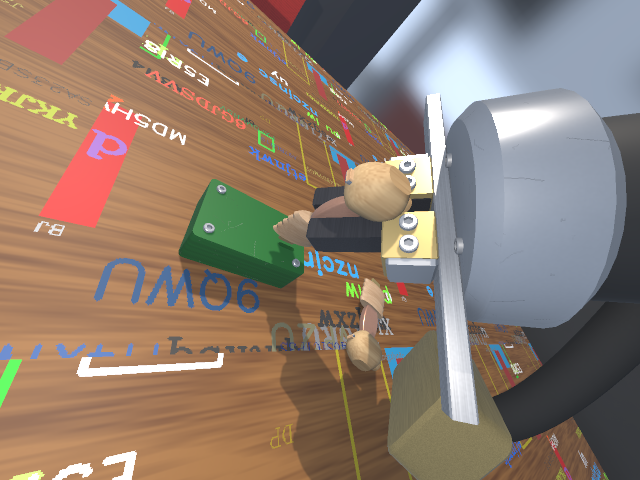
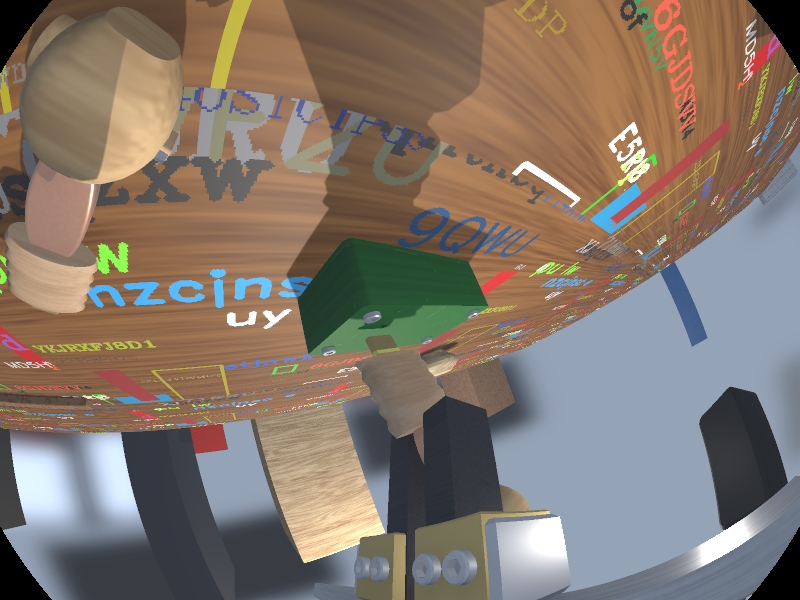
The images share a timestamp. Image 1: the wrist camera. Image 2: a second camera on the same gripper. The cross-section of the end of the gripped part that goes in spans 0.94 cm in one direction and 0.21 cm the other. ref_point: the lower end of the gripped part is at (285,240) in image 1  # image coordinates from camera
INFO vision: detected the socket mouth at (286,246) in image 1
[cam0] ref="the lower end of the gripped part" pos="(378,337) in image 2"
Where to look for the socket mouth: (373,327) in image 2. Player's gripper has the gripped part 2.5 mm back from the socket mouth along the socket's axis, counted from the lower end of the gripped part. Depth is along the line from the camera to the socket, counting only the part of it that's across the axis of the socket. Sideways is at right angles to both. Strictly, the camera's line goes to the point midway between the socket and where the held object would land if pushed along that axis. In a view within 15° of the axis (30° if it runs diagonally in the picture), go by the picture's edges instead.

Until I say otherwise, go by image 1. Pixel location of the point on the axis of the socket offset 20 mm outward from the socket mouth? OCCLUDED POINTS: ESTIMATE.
(310,227)
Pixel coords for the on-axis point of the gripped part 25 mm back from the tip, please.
(314,225)
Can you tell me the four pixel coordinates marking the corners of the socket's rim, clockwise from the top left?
(278,241), (294,248), (294,251), (278,245)
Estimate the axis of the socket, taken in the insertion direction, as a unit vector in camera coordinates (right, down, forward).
[-0.65, 0.49, 0.59]
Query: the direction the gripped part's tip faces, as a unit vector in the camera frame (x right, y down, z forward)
[-0.62, 0.27, 0.74]
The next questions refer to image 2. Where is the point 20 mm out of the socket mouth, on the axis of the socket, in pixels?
(394,396)
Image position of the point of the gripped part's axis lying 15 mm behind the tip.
(403,381)
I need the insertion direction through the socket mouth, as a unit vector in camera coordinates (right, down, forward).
[-0.30, -0.88, 0.35]
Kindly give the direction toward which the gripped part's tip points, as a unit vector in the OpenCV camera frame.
[-0.47, -0.73, 0.50]
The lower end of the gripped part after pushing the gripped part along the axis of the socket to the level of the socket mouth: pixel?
(375,329)
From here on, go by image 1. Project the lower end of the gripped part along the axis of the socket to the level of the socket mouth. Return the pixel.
(283,242)
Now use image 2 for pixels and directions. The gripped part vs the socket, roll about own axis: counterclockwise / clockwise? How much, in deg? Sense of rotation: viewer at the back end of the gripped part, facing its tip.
0.9° clockwise
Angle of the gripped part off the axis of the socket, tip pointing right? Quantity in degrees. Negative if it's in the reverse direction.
-10.8
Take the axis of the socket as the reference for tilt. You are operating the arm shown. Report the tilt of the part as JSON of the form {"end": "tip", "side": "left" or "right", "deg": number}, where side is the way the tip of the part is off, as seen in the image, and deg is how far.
{"end": "tip", "side": "left", "deg": 10.8}
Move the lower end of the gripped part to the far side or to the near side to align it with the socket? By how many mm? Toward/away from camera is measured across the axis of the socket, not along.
2.8 mm to the near side
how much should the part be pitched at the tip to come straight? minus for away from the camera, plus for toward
+11.4°
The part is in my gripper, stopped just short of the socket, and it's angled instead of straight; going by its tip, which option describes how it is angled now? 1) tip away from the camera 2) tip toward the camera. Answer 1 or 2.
1
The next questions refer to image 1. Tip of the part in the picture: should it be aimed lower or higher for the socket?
lower
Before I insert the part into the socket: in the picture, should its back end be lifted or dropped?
Lifted
